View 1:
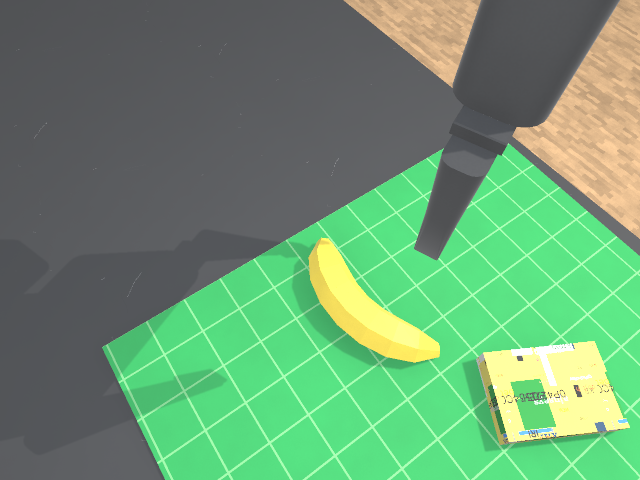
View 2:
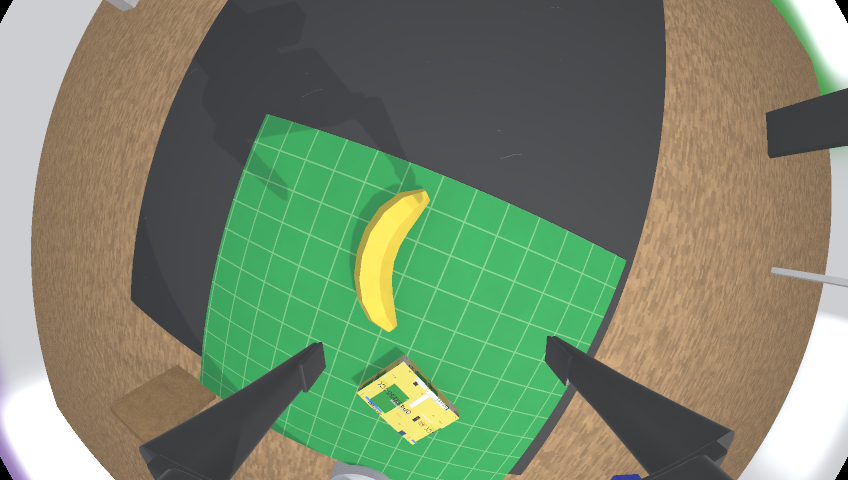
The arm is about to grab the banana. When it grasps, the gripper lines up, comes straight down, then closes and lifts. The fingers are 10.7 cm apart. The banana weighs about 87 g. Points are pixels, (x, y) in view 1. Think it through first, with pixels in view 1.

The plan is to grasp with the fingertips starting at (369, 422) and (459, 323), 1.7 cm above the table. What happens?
Way in: clear.
The fingers overlap it by 0.4 cm from their tips.
They meet a corner or a slope.
That's too steep for friction to hold.
Answer: It slips out as the fingers close.
